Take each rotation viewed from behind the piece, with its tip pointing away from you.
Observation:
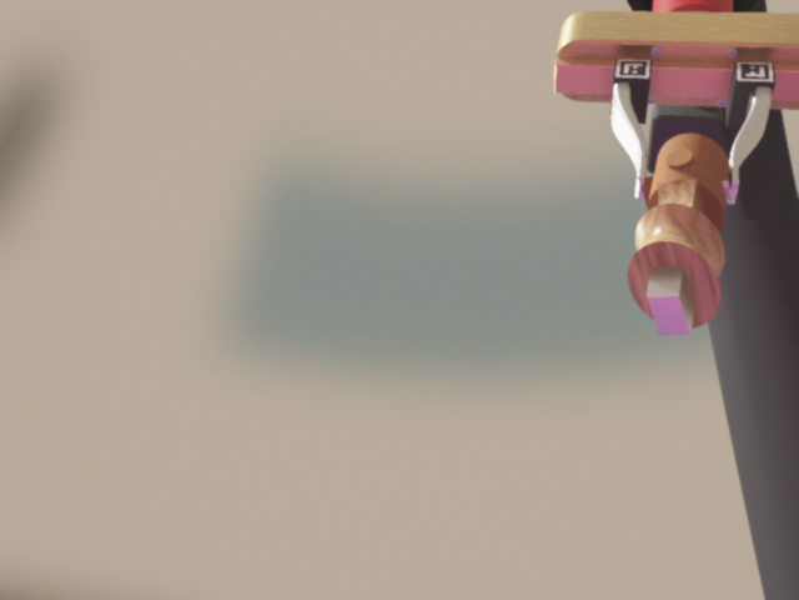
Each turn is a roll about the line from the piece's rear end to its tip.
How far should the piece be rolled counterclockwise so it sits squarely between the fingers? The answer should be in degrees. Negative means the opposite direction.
17
